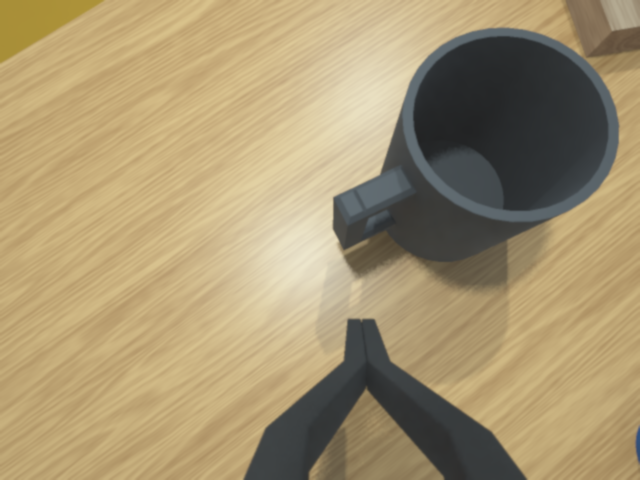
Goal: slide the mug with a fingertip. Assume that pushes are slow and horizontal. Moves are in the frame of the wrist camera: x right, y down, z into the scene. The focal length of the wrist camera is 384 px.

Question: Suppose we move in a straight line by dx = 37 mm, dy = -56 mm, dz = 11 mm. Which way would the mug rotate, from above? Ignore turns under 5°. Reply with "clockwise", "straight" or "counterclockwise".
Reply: straight

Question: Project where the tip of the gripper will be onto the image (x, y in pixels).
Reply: (457, 176)

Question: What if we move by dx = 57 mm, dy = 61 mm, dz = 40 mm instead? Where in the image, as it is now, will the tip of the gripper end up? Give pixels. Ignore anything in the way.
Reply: (476, 446)

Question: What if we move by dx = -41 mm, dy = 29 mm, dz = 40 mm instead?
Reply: (260, 375)

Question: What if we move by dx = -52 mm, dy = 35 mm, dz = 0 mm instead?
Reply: (212, 432)

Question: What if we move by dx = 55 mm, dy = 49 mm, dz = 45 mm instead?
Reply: (468, 414)
